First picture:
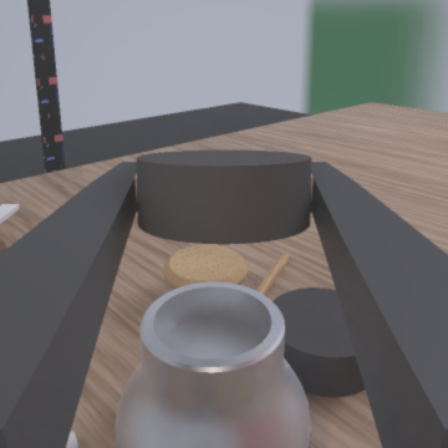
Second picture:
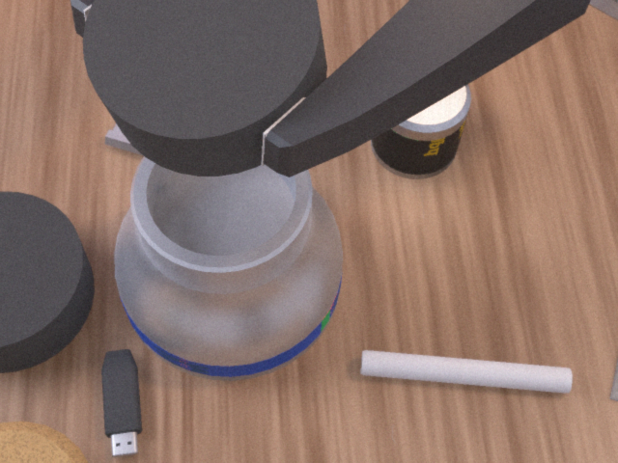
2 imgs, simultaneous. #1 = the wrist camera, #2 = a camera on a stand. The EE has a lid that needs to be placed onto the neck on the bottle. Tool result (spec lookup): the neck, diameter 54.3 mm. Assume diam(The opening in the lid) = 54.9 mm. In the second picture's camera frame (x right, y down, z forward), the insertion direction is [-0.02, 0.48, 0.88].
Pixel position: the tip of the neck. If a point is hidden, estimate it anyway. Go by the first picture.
[212, 318]

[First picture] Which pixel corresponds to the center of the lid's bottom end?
[224, 221]

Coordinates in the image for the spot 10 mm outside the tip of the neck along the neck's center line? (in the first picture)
[212, 295]

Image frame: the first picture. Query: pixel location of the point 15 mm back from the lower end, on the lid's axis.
[223, 177]

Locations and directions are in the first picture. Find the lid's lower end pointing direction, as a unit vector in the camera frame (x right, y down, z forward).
[0.00, 1.00, 0.08]

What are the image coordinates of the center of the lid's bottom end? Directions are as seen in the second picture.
[217, 76]

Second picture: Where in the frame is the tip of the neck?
[221, 189]

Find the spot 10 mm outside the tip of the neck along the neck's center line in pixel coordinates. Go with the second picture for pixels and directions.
[219, 171]

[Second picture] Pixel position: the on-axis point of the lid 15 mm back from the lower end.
[206, 45]

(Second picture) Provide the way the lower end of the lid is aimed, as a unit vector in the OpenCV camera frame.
[0.10, 0.34, 0.93]

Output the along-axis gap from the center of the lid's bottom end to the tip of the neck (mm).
43.0

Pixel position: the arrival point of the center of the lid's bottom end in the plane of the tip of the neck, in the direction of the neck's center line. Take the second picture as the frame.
[226, 165]

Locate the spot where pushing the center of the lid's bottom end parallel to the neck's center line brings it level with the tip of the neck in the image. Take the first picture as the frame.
[224, 331]

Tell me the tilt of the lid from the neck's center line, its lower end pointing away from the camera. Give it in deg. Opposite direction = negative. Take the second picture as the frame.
8

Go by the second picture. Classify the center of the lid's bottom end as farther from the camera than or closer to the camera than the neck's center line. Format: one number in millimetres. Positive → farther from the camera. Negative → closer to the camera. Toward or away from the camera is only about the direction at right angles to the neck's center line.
8.2

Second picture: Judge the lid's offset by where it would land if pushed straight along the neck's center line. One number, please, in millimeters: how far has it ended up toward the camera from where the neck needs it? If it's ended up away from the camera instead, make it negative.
-8.2 mm

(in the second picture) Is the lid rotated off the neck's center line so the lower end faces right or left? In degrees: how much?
8° right

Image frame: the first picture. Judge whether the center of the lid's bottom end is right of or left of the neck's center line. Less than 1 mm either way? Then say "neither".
Right

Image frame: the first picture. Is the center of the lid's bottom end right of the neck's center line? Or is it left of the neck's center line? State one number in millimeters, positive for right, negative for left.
4.2
